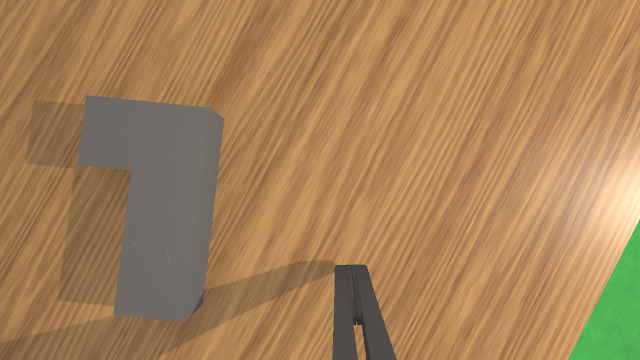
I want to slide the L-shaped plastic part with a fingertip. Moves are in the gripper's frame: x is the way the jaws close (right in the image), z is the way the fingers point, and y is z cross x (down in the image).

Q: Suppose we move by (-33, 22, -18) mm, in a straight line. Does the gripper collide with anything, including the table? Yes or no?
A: No

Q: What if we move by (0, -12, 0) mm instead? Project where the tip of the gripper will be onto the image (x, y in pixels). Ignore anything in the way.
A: (351, 243)
